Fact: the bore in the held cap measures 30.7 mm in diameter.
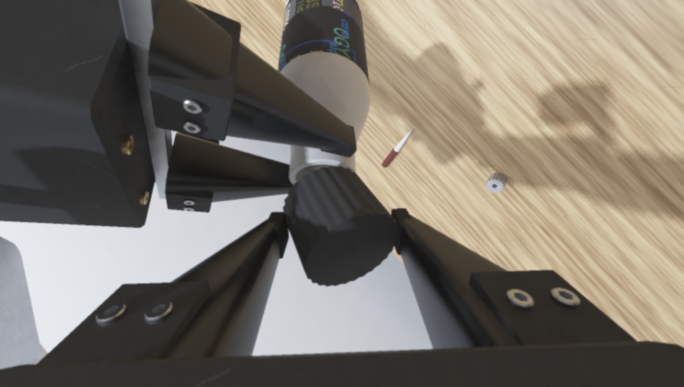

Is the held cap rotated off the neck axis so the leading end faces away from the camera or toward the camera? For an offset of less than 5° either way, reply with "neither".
away

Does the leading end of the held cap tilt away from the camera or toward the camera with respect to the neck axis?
away

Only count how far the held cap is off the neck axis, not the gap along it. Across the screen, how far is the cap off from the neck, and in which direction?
1 mm to the right

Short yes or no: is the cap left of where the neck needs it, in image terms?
No

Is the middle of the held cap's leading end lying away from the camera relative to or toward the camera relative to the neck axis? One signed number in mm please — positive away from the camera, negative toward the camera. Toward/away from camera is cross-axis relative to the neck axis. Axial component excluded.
-3

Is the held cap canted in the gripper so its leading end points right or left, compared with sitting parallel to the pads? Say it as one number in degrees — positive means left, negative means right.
22

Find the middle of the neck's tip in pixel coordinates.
(323, 179)

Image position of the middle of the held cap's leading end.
(325, 202)

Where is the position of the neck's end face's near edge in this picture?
(322, 161)

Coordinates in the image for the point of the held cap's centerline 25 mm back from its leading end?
(350, 246)

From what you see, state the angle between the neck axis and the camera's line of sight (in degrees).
60°

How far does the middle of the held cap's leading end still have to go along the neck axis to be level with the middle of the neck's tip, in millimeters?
13 mm

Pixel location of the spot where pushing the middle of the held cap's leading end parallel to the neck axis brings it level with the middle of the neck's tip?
(325, 176)

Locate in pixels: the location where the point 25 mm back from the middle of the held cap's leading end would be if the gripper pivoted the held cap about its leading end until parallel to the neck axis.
(325, 262)

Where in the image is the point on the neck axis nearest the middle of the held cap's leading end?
(322, 205)
